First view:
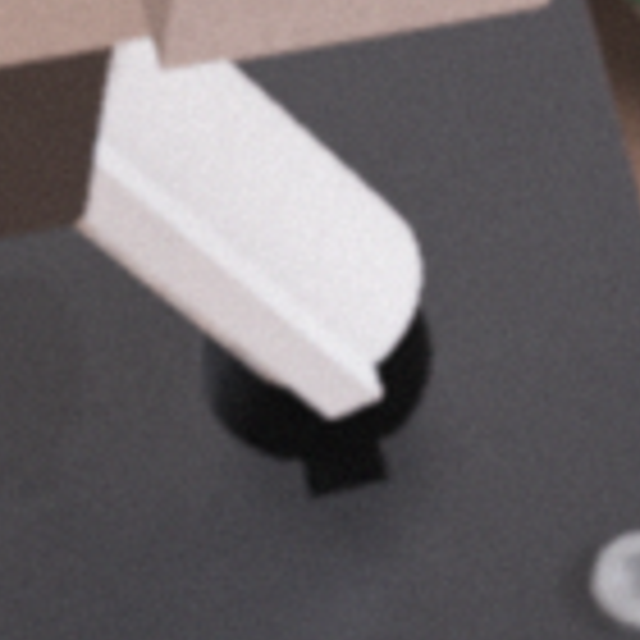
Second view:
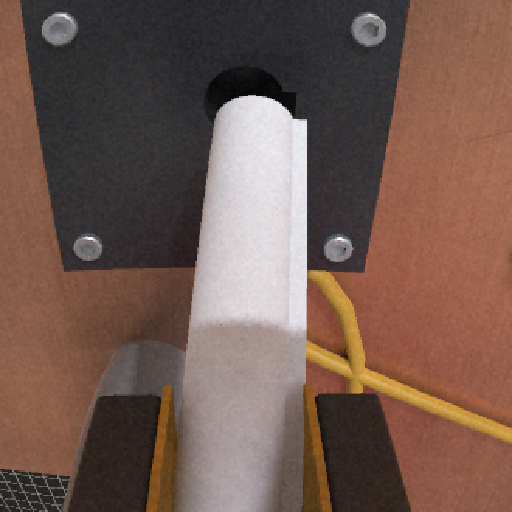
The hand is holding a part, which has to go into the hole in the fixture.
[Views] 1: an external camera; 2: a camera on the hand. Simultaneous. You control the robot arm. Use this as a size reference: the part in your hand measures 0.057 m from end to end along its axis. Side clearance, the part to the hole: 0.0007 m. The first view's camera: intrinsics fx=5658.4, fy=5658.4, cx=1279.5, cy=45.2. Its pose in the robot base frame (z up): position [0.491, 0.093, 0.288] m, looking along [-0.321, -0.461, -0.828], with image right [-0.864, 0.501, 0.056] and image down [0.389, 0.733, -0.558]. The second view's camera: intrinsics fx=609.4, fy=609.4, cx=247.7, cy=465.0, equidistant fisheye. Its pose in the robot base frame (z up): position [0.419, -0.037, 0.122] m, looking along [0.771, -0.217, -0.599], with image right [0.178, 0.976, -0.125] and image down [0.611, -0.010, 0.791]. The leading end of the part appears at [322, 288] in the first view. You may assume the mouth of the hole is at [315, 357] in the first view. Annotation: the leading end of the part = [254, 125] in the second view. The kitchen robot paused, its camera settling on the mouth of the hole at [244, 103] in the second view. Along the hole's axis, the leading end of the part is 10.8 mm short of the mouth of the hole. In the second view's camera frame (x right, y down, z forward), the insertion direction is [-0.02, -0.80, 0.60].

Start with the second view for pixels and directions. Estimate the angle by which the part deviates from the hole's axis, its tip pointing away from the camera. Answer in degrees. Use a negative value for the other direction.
-20

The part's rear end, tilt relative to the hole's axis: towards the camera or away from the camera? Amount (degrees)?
Away, 20°

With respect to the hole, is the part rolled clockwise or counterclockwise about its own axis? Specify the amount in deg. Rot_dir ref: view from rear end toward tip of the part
Counterclockwise, 1°

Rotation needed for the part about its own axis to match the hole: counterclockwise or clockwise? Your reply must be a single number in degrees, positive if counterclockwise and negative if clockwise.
-1

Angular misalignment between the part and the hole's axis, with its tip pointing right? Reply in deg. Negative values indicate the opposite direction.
5

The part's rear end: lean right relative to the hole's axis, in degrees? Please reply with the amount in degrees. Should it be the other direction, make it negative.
-5

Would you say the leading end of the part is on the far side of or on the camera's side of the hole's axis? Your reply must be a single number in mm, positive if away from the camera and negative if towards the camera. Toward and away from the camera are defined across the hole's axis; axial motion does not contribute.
-0.6

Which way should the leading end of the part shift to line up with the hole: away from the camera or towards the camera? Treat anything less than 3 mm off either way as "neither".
neither
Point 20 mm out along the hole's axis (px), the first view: [293, 195]
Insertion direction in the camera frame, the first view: [-0.10, 0.44, 0.89]
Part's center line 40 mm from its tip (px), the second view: [233, 407]
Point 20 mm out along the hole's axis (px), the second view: [246, 157]
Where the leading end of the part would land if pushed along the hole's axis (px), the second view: [252, 99]
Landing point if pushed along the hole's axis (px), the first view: [333, 373]
